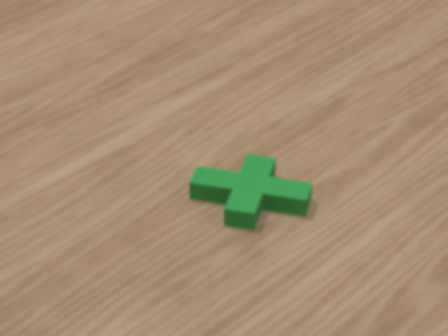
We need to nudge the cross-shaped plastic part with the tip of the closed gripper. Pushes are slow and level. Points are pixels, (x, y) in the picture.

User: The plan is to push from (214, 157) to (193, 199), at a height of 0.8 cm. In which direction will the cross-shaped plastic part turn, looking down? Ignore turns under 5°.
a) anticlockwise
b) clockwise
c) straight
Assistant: a
